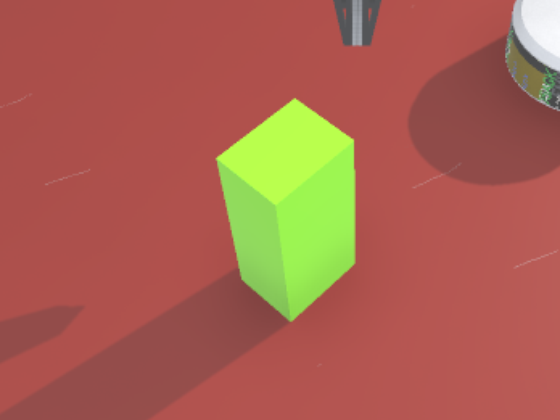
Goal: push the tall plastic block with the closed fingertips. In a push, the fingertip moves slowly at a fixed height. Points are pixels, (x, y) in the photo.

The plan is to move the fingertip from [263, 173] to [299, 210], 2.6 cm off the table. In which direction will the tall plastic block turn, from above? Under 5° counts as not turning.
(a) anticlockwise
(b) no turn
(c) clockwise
c
